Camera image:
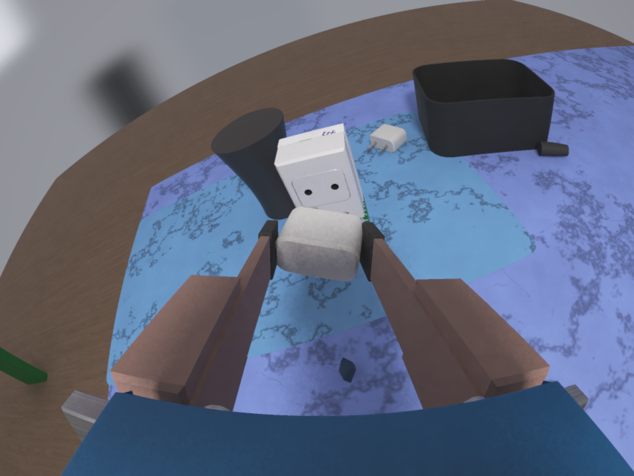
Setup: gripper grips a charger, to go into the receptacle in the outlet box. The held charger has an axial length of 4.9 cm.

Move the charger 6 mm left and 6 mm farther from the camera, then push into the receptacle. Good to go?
Not yet. Swing the charger's tail end 9 deg right and 16 deg farther from the camera, pivoting on its tip. Turn it 19 deg counterclockwise, as seen from its tail end. Then make that move, and guide it straight in.
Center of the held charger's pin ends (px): (330, 211)
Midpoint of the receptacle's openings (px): (321, 189)
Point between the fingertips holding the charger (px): (319, 241)
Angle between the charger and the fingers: 22 deg
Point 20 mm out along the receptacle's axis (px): (320, 210)
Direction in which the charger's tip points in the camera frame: [0.19, -0.55, 0.81]
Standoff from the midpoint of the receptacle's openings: 27 mm
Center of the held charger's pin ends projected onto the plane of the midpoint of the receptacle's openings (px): (330, 183)
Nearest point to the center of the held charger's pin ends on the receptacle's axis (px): (320, 217)
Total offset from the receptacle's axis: 8 mm
